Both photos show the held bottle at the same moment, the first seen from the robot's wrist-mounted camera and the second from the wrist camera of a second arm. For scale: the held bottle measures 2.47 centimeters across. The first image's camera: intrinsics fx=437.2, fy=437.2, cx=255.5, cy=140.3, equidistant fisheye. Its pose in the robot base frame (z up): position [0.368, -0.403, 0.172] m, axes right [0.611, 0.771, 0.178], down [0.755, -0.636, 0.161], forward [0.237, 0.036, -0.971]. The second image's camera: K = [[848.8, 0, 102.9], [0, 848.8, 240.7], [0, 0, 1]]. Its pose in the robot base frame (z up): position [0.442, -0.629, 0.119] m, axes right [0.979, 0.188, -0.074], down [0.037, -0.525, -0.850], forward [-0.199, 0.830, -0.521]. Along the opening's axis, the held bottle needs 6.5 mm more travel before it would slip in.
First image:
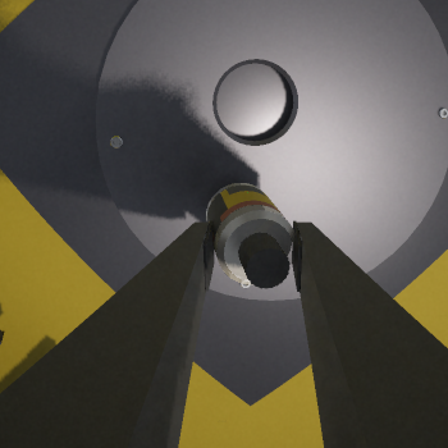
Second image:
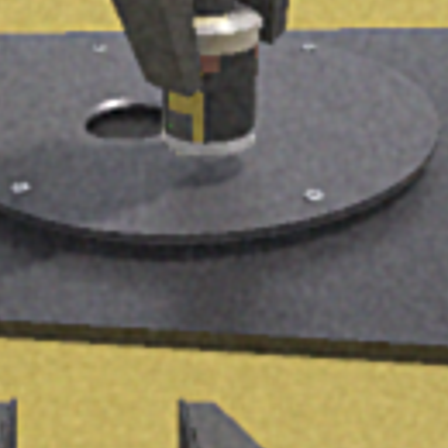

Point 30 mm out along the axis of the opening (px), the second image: [125, 23]

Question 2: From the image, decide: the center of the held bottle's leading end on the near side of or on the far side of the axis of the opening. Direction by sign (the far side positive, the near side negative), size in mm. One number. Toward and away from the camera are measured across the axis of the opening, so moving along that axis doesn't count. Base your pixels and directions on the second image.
-34.7

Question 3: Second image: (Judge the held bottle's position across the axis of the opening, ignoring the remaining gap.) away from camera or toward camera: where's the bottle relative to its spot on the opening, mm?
toward camera, 34.7 mm
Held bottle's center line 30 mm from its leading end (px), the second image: [209, 34]

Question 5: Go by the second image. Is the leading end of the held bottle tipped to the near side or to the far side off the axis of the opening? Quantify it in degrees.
Near side, 1°
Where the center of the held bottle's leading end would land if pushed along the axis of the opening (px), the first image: [236, 208]
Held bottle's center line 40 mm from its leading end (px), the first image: [261, 257]

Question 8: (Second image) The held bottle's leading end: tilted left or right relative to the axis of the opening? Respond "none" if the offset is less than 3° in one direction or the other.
none
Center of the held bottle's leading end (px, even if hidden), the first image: [238, 213]
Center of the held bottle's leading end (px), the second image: [208, 143]
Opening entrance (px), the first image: [256, 102]
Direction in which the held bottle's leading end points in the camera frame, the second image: [0.05, 0.86, 0.51]
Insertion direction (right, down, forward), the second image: [0.07, 0.85, 0.52]
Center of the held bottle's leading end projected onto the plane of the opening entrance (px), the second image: [208, 164]
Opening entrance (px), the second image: [130, 118]
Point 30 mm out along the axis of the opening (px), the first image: [273, 110]
